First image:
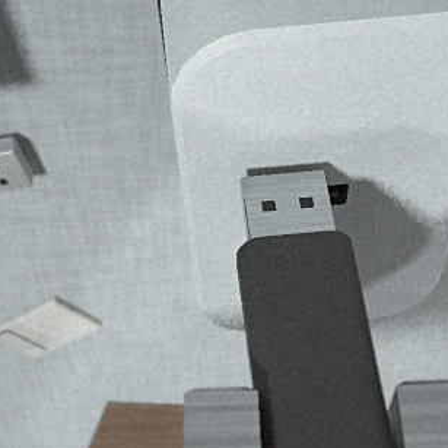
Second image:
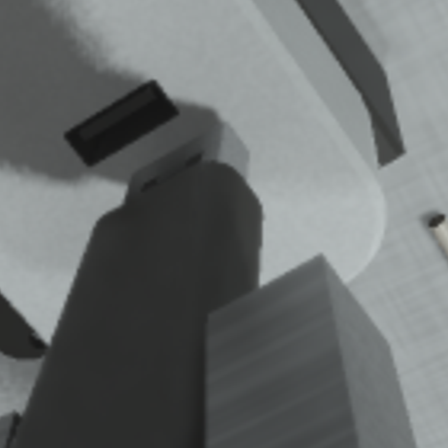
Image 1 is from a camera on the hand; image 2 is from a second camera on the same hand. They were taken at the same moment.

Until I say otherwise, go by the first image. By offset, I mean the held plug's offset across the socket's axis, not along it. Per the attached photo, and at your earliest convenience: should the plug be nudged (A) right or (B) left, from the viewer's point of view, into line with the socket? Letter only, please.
A
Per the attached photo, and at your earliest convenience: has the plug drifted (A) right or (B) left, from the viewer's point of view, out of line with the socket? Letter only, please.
B
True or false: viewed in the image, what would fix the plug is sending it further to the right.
True
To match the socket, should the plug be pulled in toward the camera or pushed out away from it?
Pushed out
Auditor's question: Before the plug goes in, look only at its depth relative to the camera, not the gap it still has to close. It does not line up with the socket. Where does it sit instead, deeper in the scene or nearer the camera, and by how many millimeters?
Nearer the camera, 7.4 mm
